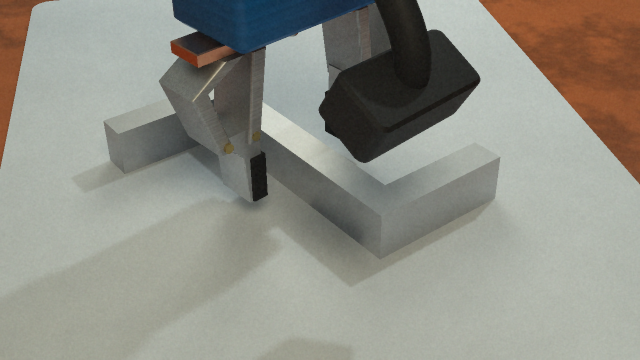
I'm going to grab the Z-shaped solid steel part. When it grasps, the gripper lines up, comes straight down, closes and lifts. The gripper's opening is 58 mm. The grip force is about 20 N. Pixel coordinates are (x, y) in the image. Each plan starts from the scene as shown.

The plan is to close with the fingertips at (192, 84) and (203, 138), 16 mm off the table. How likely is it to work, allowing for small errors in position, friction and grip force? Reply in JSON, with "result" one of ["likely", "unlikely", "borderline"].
{"result": "borderline"}

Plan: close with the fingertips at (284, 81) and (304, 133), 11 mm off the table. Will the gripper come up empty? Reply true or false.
true

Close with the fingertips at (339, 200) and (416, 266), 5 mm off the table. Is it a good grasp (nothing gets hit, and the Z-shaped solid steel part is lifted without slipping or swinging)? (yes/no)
no

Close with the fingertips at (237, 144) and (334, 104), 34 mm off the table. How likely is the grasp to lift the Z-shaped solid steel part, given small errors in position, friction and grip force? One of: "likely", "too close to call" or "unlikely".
unlikely

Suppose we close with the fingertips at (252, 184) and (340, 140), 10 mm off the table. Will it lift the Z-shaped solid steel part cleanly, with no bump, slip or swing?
Yes.

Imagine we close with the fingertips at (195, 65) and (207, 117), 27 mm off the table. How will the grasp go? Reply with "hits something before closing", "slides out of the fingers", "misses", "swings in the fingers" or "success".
misses
